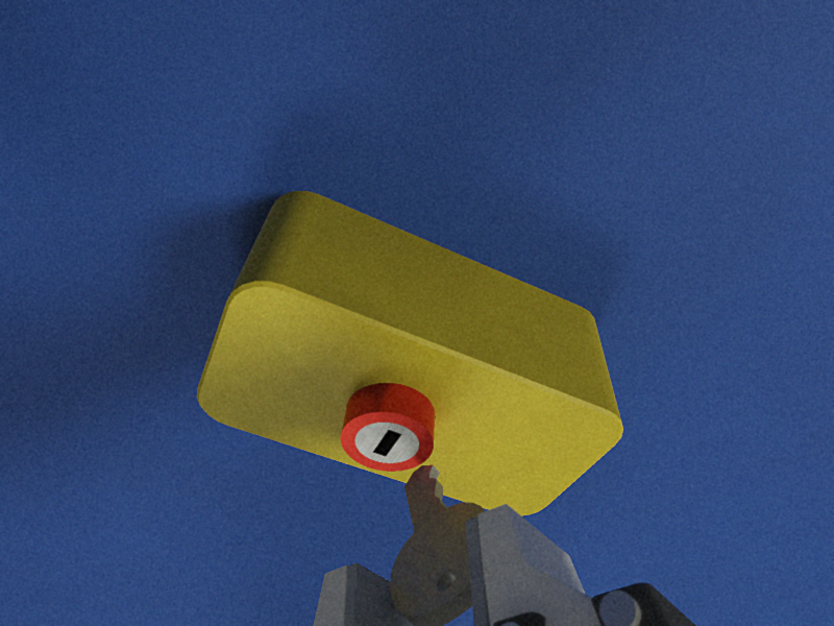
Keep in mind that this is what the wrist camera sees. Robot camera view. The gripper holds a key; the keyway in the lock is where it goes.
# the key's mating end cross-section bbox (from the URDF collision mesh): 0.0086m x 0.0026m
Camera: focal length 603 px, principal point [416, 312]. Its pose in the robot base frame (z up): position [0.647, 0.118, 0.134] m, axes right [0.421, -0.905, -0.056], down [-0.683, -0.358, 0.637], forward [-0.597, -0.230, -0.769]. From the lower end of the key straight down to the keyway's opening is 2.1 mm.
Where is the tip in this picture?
[420, 472]
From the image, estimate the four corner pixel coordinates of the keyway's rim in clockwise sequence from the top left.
[388, 429], [402, 434], [385, 456], [372, 452]
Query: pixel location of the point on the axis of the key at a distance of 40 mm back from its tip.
[454, 592]
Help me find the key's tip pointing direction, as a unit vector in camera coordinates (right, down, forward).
[-0.13, -0.25, 0.96]
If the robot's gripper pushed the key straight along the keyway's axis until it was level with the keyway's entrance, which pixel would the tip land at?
[421, 465]
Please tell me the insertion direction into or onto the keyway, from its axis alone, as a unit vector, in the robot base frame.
[0.00, 0.00, -1.00]
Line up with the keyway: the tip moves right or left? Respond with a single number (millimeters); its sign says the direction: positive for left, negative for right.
8.3
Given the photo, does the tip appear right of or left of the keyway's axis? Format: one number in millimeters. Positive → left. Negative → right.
-8.3
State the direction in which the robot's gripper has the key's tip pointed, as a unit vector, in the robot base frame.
[-0.46, -0.01, -0.89]
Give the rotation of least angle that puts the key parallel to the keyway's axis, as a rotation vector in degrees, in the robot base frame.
[1, -27, 0]
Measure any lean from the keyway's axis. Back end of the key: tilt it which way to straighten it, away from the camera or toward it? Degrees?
Away from the camera, 26°
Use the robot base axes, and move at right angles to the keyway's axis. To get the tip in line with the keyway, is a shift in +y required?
Yes
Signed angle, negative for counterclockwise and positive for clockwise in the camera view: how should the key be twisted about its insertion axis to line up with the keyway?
-29°
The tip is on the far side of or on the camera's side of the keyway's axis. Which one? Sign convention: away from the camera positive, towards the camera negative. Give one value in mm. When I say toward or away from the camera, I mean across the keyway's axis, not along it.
7.1
